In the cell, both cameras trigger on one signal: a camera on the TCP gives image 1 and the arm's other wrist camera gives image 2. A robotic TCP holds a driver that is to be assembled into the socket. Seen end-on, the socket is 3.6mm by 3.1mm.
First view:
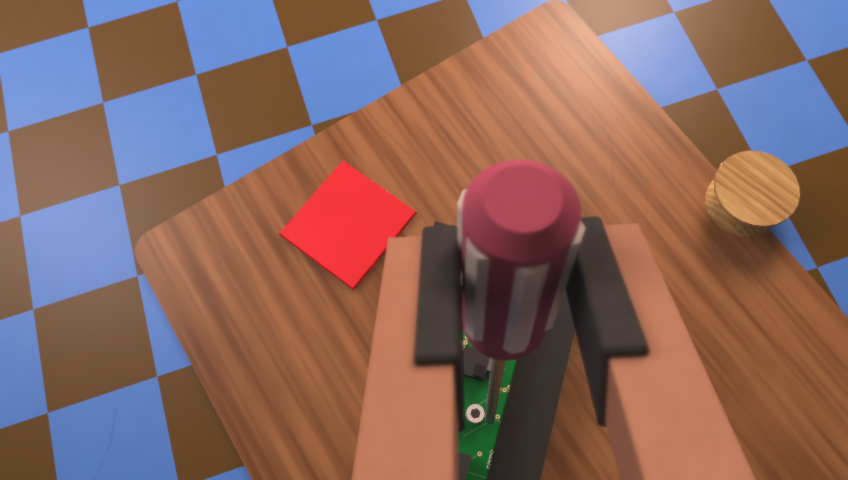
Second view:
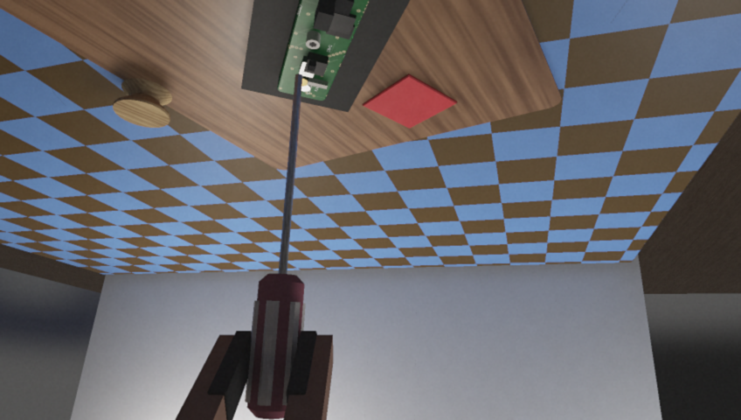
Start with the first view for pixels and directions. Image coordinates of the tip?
(489, 419)
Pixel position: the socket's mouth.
(475, 413)
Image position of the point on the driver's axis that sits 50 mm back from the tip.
(496, 371)
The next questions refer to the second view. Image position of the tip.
(299, 75)
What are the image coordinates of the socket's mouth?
(312, 44)
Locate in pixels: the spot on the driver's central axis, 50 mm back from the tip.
(289, 192)
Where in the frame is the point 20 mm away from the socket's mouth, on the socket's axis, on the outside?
(308, 83)
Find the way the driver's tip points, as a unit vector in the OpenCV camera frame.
[0.04, -0.98, 0.22]
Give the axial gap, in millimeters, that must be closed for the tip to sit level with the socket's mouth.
18.8 mm
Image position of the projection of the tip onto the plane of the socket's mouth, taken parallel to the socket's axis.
(303, 38)
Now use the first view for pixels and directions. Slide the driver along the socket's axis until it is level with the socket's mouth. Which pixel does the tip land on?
(486, 424)
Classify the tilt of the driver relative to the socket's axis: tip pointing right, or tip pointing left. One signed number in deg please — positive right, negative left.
+1
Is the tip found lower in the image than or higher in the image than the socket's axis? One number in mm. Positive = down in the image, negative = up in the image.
+3.8
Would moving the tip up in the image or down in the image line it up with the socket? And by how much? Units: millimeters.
up, 3.8 mm
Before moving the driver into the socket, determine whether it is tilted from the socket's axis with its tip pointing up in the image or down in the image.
down
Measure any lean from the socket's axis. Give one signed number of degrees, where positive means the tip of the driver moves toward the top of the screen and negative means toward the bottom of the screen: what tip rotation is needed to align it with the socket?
8
